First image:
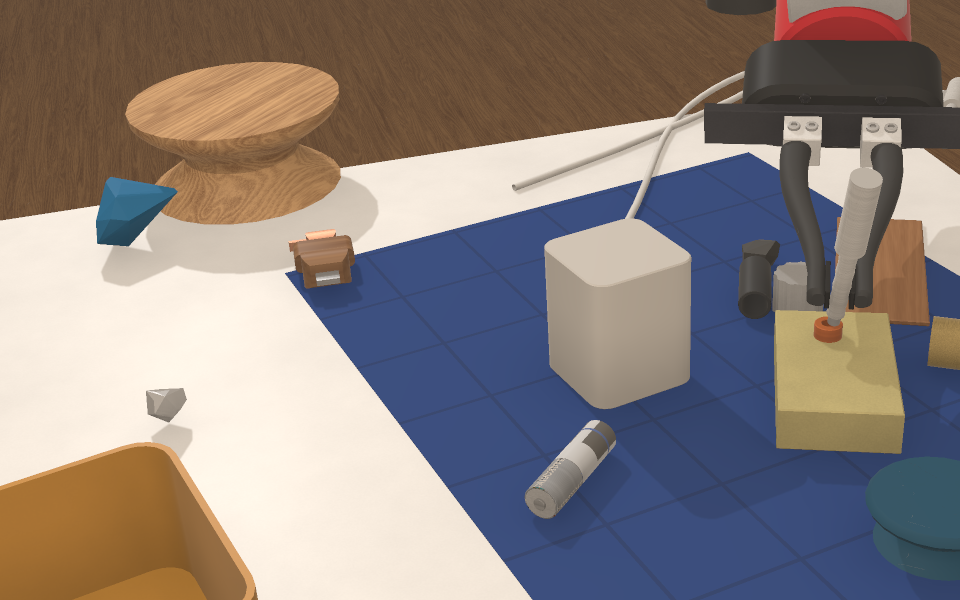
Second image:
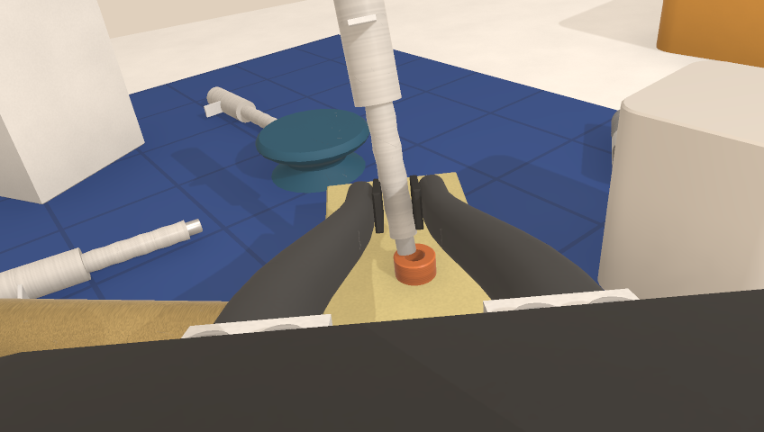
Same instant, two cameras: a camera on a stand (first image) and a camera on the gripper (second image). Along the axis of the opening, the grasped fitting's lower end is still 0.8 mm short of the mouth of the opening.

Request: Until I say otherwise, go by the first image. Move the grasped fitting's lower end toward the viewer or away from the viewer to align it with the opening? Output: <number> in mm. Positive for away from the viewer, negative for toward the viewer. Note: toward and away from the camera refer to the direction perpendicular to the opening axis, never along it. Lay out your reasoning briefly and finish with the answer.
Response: The first image: lower end at (833, 321), opening at (828, 322)
The second image: lower end at (406, 252), opening at (414, 254)
Let g be the gap along the axis, d the offset away from the first image's camera, and s the offset to the right in the first image
s ≈ 2.0 mm
In the first image it looks 0.5 mm out along the axis: 0.86 g + 0.5 d = 0.5
In the second image it looks 0.9 mm out along the axis: 0.81 g - 0.59 d + 0.01 s = 0.9
Solving: g = 0.8 mm, d = -0.4 mm
Answer: 0.4
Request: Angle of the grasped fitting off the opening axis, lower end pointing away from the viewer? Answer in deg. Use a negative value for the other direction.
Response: 15
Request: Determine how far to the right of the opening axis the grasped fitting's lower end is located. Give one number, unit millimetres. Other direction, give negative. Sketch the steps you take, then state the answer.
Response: Lower end at (833, 321), opening at (828, 322)
Gap along the axis ≈ 0.8 mm
Pushed straight in, it lands at (833, 323)
Its miss has a component of 4.9 px to the right
Scale that way ≈ 2.44 px/mm
Offset = 4.9 / 2.44 = 2.0 mm
Answer: 2.0
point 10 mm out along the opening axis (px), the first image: (830, 302)
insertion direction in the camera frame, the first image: [0.06, 0.87, 0.49]
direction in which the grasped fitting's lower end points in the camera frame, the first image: [0.02, 0.70, 0.71]
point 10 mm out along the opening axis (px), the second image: (412, 224)
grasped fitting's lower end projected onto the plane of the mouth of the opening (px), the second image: (407, 254)
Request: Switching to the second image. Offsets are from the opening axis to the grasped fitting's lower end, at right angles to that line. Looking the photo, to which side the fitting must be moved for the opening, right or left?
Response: Right
